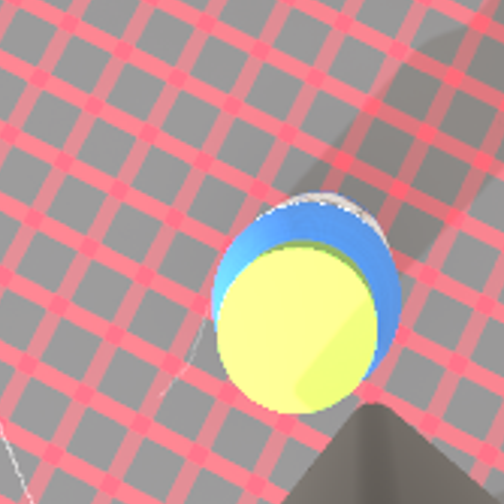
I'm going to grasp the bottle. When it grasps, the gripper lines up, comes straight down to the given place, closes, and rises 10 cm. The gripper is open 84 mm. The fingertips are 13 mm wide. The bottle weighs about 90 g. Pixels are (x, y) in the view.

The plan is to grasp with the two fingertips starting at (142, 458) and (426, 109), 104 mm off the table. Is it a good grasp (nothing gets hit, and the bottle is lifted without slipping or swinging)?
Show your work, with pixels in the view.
Way in: clear.
The fingers overlap it by 15 mm from their tips.
Width at the pads: 28 mm
Once gripped, the pads press on it head-on.
Weight: about 90 g
Center of mass: (312, 282), 7 mm horizontally from the middle of where it's gripped
The pads can hold that.
Answer: Yes
